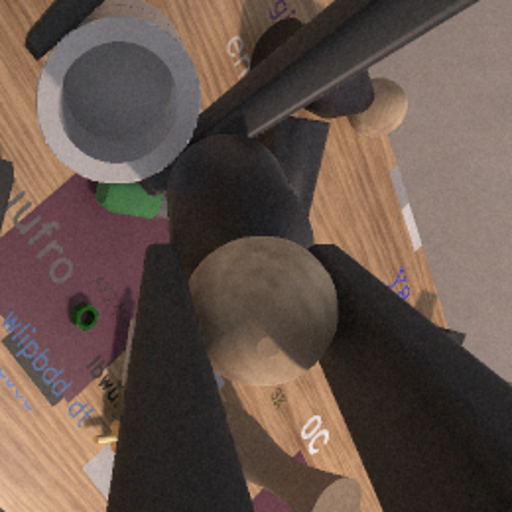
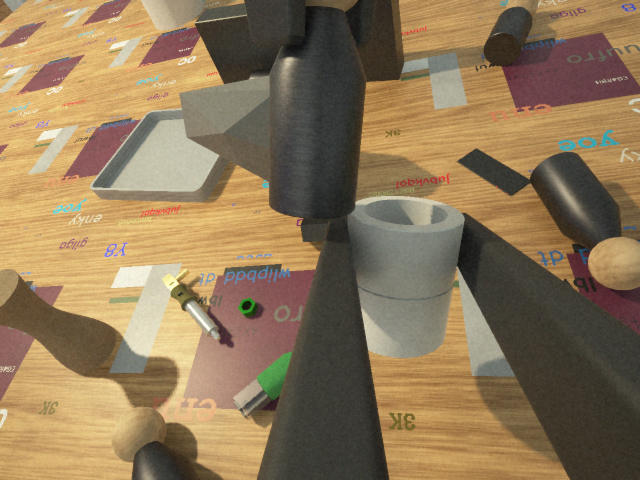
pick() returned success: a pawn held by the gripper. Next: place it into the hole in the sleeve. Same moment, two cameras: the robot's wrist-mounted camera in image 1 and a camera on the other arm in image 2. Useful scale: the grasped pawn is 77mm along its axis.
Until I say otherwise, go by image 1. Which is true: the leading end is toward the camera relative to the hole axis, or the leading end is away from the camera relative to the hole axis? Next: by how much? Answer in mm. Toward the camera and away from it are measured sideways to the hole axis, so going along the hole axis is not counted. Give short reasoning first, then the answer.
Image 1: leading end at (224, 190), hole at (117, 104)
Image 2: leading end at (312, 206), hole at (404, 211)
Let g be the gap along the axis, d the offset away from image 1's camera, and s the offset to the right in image 1
s ≈ 19.5 mm
In image 1 it looks 20.6 mm out along the axis: 0.21 g + 0.95 d - 0.24 s = 20.6
In image 2 it looks -0.8 mm out along the axis: 0.95 g + 0.06 d - 0.29 s = -0.8
Solving: g = 3.5 mm, d = 25.8 mm
Answer: Away, 25.8 mm
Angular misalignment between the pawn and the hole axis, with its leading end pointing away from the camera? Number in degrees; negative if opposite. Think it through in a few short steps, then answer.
Leading end at (224, 190)
50 mm back along its center line: (248, 273)
If it were straight, that would be at (258, 278)
The difference has a component of 6.8 px toward the camera
At about 4.93 px/mm, that's 6.8 / 4.93 = 1.4 mm
Its rear end leans asin(1.4 / 50) = 2° that way, so its leading end points away from the camera
Answer: 2
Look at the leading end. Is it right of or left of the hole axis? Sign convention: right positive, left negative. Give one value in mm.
19.5
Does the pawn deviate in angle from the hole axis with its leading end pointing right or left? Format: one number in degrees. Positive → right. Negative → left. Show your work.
Leading end at (224, 190)
50 mm back along its center line: (248, 273)
If it were straight, that would be at (258, 278)
The difference has a component of 9.5 px left
At about 5.67 px/mm, that's 9.5 / 5.67 = 1.7 mm
Its rear end leans asin(1.7 / 50) = 2° that way, so its leading end points right
Answer: 2
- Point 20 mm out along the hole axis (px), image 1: (117, 125)
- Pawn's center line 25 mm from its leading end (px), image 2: (315, 124)
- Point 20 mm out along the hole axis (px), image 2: (410, 151)
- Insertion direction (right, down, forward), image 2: [-0.01, 0.93, 0.38]
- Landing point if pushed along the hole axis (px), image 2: (312, 216)
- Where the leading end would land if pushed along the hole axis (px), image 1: (222, 185)
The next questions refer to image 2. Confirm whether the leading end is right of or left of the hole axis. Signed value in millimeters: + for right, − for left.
-30.5
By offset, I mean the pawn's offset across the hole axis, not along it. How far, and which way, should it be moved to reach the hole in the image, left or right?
30.5 mm right
